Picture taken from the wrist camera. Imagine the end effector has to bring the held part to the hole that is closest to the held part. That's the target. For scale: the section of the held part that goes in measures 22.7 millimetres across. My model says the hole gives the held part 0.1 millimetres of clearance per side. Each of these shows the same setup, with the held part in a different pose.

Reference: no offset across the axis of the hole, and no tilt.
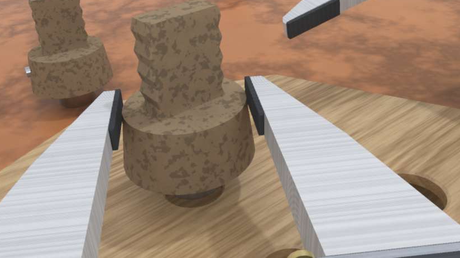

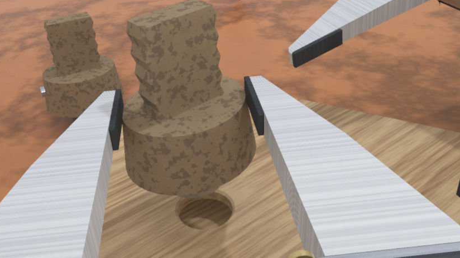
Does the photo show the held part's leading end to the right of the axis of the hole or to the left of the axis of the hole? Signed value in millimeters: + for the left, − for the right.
3
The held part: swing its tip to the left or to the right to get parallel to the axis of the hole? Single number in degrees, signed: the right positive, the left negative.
-2

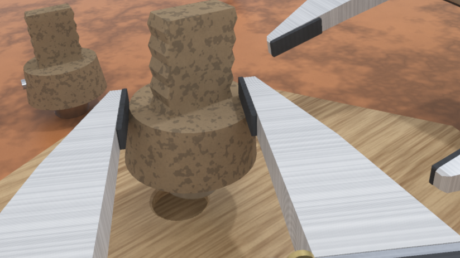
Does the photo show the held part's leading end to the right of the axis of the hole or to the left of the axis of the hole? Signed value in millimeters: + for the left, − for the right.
-5
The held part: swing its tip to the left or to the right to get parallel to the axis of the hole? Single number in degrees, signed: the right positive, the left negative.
5

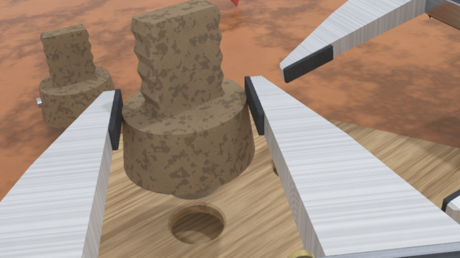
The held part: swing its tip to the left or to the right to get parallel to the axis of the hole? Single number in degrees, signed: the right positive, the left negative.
0
